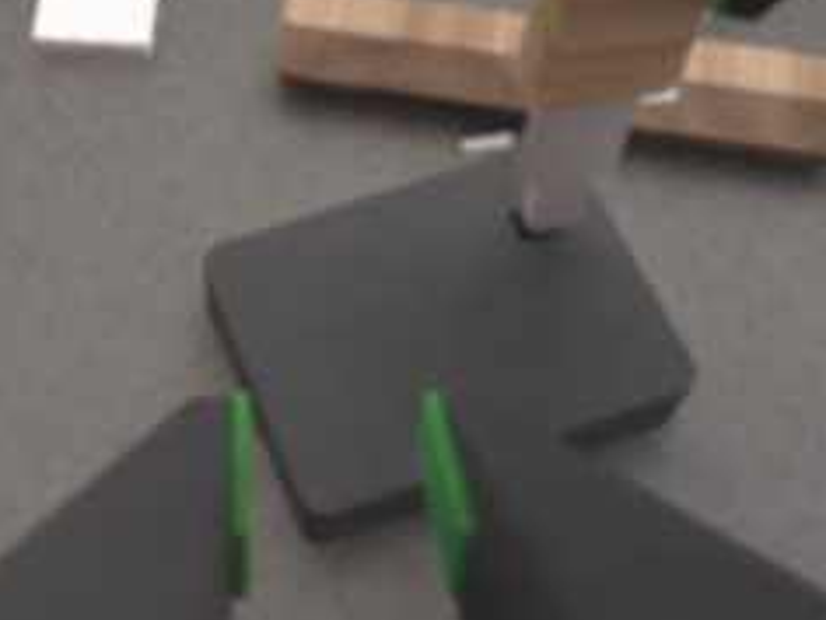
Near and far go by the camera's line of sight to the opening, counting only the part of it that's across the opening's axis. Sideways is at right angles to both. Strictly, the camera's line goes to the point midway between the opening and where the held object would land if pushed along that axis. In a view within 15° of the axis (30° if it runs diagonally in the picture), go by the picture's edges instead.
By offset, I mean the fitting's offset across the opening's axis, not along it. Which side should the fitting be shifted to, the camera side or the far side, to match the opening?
The far side, 1.0 mm.

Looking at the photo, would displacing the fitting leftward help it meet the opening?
Yes

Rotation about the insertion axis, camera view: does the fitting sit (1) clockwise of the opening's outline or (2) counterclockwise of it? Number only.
1
